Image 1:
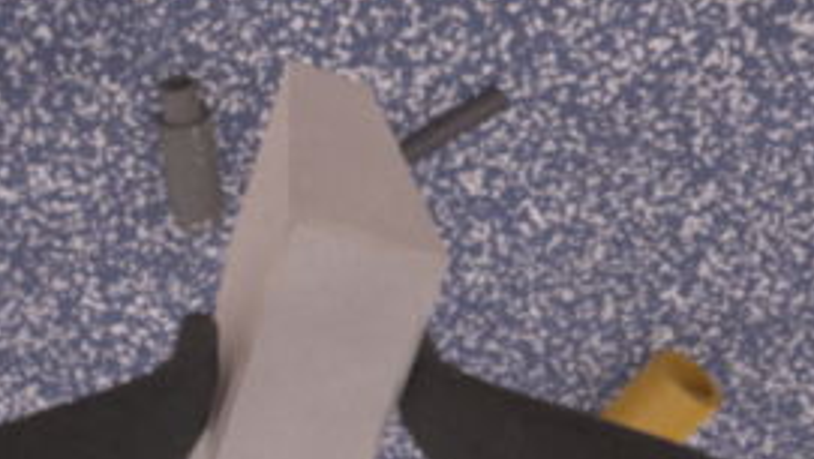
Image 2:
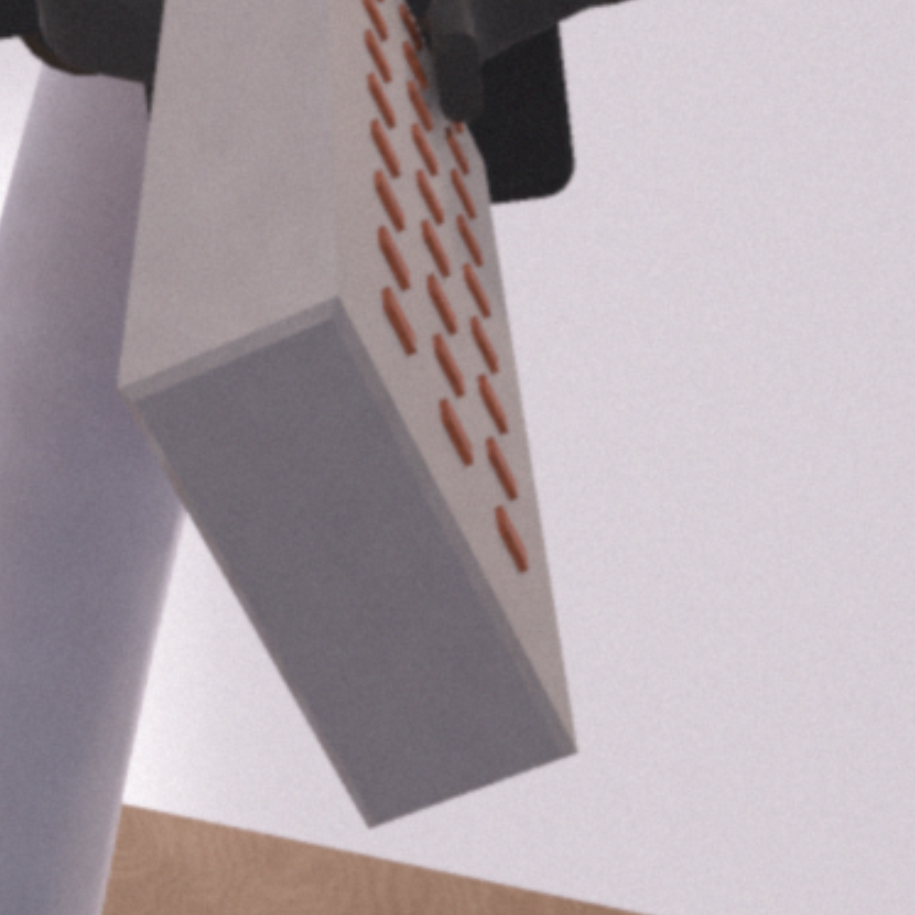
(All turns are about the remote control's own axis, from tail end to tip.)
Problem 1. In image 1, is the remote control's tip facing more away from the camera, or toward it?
away
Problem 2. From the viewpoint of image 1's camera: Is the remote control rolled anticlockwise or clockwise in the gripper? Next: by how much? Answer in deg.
clockwise, 18°
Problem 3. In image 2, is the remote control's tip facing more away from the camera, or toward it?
toward
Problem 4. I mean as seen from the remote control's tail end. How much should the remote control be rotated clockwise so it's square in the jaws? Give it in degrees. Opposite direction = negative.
-18
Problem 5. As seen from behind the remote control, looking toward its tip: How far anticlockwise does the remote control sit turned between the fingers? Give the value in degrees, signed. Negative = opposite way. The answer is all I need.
-18
